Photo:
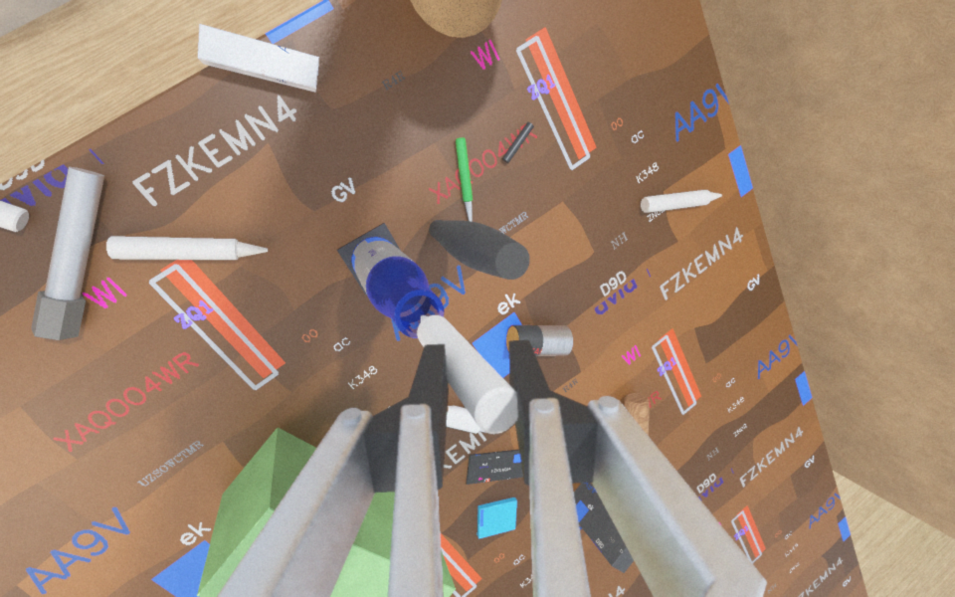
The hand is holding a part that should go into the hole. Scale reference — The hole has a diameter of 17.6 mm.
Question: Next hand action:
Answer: It's lined up and straight, so slide it straight in.
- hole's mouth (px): (419, 314)
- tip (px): (422, 317)
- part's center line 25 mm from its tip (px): (438, 337)
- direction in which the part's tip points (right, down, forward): [-0.35, -0.25, 0.90]
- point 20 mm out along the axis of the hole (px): (431, 328)
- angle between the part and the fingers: 20°
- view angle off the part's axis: 22°
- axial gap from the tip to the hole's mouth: 7.0 mm
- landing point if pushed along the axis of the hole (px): (419, 313)
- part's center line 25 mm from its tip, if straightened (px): (438, 336)
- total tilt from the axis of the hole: 0°
